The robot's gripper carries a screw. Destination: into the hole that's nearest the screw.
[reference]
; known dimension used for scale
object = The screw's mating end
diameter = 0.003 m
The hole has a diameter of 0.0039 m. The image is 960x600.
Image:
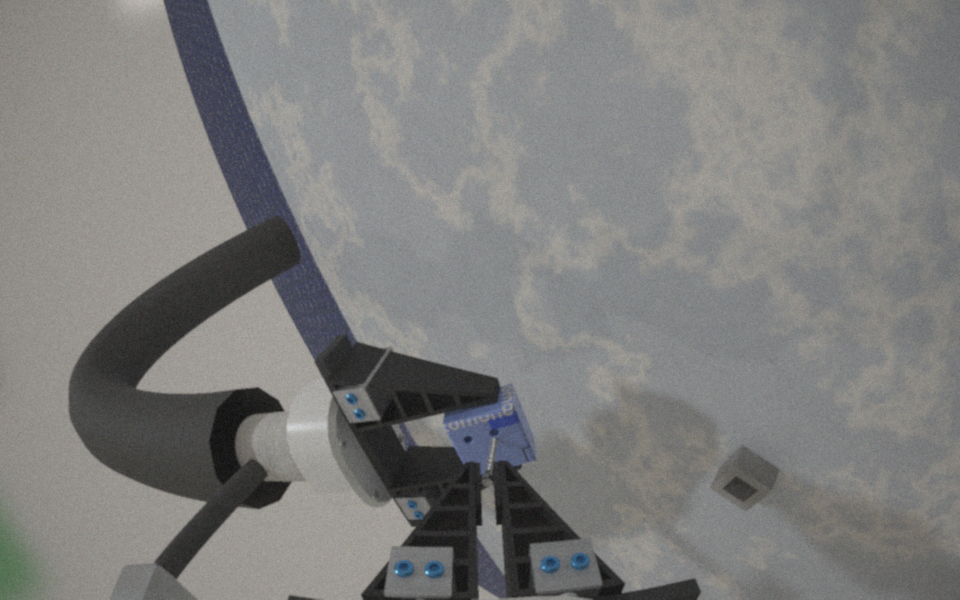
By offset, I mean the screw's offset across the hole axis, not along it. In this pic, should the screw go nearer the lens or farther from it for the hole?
Nearer
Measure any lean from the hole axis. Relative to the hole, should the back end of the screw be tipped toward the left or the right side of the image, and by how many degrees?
Toward the right side, 6 degrees
